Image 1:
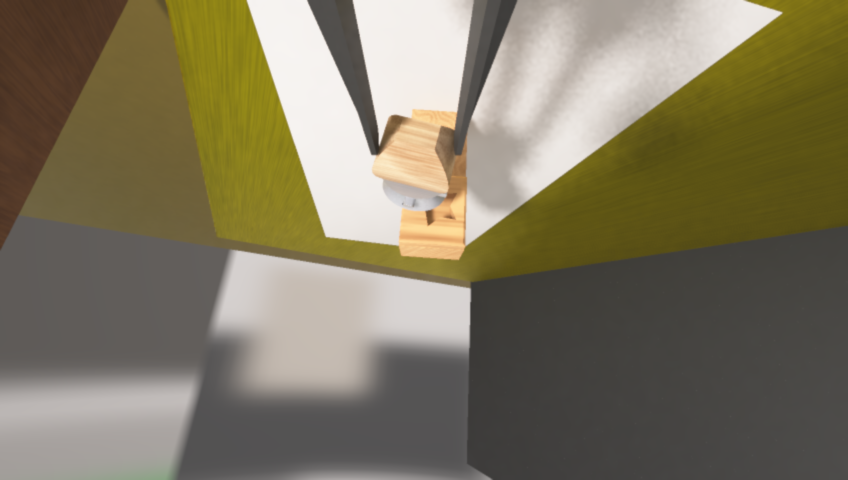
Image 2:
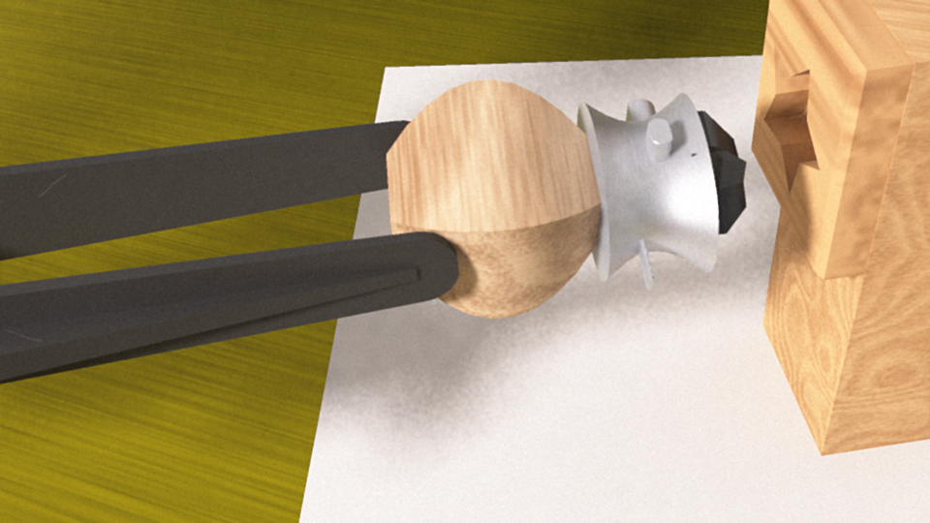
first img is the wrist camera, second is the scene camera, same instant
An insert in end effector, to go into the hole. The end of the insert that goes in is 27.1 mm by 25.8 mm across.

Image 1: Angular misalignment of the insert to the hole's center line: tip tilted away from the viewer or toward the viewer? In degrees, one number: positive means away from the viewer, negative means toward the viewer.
2

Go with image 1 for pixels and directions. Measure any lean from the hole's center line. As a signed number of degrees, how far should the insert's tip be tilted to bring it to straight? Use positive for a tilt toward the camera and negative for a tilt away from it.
+2°

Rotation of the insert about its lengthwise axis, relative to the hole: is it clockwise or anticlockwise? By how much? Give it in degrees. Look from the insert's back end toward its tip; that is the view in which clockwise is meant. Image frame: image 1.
Clockwise, 10°

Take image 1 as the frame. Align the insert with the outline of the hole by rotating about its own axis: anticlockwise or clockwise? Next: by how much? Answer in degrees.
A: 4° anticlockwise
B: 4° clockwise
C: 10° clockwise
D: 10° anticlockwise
D
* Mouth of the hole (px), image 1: x=436, y=204
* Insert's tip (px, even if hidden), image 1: x=413, y=194
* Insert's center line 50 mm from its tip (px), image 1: x=416, y=156
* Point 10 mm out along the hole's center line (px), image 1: x=437, y=199
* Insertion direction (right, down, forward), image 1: [-0.01, 0.31, 0.95]
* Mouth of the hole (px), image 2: x=790, y=119
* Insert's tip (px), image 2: x=737, y=177
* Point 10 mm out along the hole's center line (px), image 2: x=745, y=126
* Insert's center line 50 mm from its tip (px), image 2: x=496, y=198
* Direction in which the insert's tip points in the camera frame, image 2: [1.00, -0.09, 0.03]
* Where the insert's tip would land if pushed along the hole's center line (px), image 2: x=818, y=165
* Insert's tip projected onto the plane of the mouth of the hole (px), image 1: x=414, y=203
